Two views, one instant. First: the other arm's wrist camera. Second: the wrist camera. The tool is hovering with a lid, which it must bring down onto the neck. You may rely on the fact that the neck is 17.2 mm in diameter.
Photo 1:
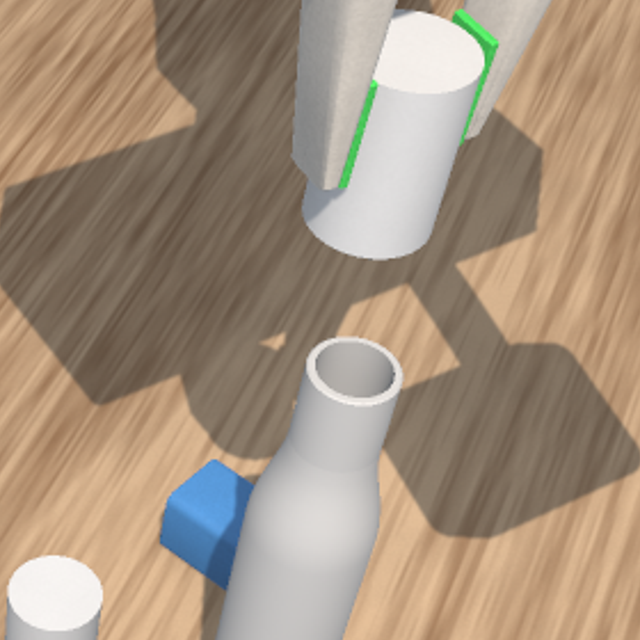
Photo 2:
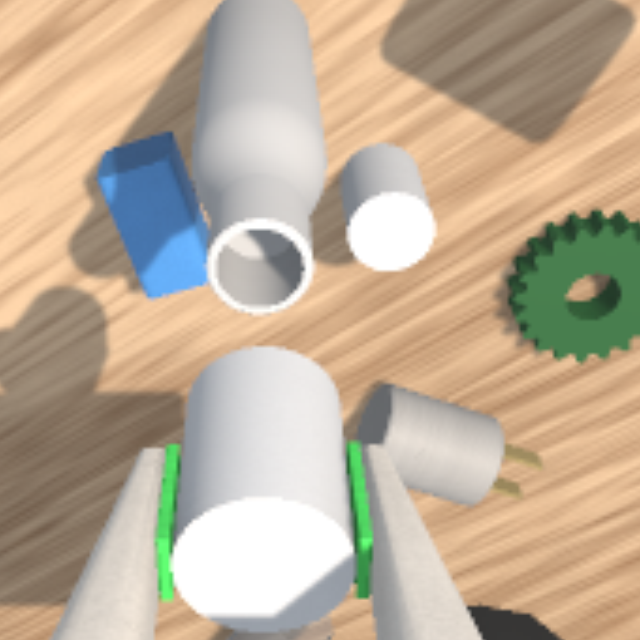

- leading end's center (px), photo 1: (366, 217)
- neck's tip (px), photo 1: (355, 369)
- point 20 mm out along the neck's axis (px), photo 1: (379, 283)
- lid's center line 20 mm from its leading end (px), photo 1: (394, 114)
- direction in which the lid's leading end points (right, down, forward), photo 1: [-0.05, 0.62, 0.78]
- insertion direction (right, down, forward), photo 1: [-0.04, 0.62, 0.79]
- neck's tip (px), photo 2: (259, 269)
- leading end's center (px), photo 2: (263, 409)
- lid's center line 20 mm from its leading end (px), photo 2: (263, 504)
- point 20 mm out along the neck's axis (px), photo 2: (260, 335)
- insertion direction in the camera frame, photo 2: [0.01, -0.58, 0.82]
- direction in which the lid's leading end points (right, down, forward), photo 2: [0.01, -0.58, 0.82]
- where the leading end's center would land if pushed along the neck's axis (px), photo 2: (262, 303)
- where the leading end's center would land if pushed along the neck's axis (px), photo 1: (332, 347)

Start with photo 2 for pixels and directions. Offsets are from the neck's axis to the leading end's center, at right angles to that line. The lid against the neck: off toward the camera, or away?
away

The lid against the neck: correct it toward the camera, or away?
toward the camera

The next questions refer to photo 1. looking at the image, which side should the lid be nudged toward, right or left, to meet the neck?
right

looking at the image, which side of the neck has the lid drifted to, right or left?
left
